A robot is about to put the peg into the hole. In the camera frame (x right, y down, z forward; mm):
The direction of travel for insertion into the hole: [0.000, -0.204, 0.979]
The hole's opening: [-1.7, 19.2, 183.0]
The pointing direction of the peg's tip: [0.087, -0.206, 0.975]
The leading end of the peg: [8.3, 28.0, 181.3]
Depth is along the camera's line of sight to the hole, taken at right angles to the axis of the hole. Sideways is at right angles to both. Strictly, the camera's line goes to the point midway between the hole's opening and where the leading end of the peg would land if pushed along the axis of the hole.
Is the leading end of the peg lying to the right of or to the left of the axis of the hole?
Right

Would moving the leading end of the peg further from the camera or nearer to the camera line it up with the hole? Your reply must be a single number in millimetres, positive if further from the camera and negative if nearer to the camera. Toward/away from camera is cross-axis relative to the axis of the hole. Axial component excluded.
-9

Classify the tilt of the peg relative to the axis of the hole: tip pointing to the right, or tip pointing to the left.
Right
